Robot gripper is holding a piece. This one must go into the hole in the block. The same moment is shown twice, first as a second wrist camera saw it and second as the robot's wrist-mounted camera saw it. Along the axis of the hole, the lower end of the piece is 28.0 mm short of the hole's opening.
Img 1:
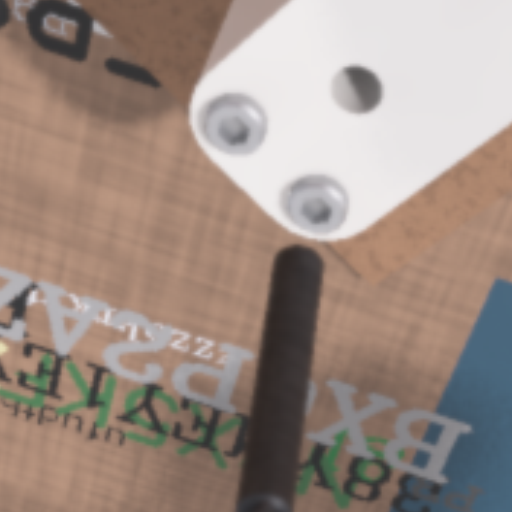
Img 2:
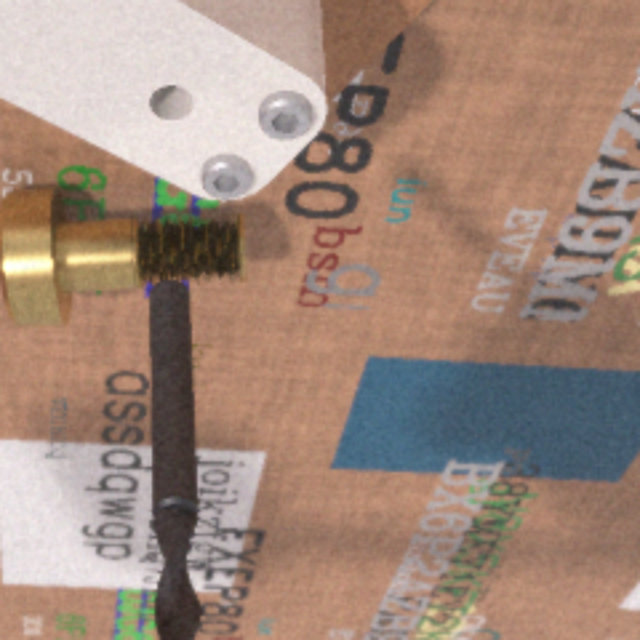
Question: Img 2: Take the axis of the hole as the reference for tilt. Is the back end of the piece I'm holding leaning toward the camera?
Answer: Yes.
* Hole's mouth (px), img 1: (356, 90)
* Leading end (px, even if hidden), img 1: (298, 262)
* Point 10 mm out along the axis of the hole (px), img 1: (338, 147)
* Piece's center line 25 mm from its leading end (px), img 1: (270, 467)
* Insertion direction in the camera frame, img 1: [0.21, -0.75, 0.62]
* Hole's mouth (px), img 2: (171, 103)
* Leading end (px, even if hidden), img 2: (169, 292)
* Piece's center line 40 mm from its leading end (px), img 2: (177, 595)
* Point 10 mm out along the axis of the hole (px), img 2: (171, 167)
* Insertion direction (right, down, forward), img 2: [0.00, -0.90, 0.43]
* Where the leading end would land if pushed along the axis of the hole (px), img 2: (170, 104)
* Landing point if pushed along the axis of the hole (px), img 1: (354, 88)
